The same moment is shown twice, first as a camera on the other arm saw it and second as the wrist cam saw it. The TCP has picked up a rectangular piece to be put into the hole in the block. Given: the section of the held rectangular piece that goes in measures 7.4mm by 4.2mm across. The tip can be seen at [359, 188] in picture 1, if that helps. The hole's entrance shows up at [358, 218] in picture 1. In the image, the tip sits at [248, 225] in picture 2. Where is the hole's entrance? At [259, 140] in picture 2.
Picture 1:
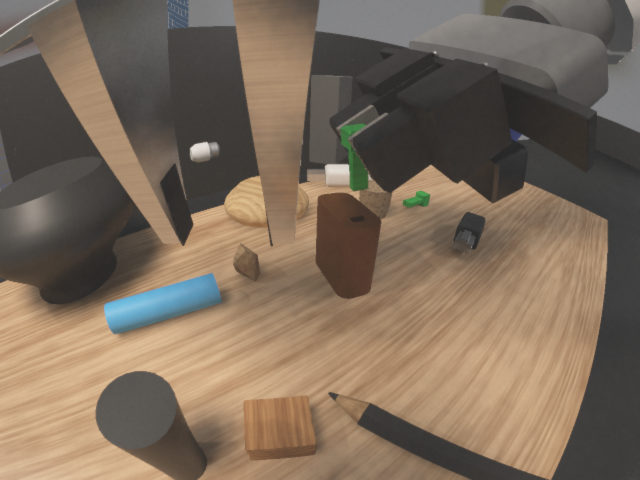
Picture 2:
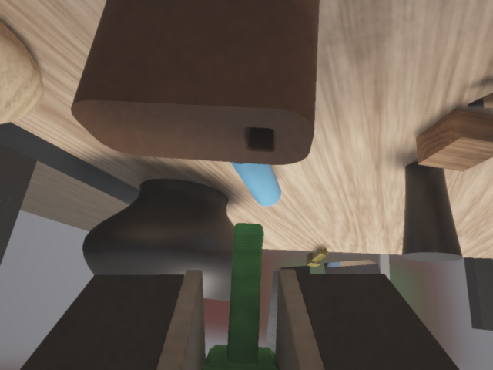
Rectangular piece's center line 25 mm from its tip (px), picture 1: [357, 133]
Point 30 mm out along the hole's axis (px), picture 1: [364, 154]
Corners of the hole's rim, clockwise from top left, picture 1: [348, 217], [363, 215], [368, 219], [353, 222]
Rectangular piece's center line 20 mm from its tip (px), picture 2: [241, 364]
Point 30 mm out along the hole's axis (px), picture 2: [240, 334]
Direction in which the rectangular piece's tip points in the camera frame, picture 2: [0.05, -0.98, 0.21]
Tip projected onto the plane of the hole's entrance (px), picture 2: [257, 143]
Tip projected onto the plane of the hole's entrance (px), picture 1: [356, 218]
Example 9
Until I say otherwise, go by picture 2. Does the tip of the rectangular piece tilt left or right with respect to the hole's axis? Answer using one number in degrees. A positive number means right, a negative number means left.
-3
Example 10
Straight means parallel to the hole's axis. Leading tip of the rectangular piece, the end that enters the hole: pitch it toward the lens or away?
Away
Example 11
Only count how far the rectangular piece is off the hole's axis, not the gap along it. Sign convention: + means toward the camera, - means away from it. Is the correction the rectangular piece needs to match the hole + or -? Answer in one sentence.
The correction is +.
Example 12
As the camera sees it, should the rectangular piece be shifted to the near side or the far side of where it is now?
the near side
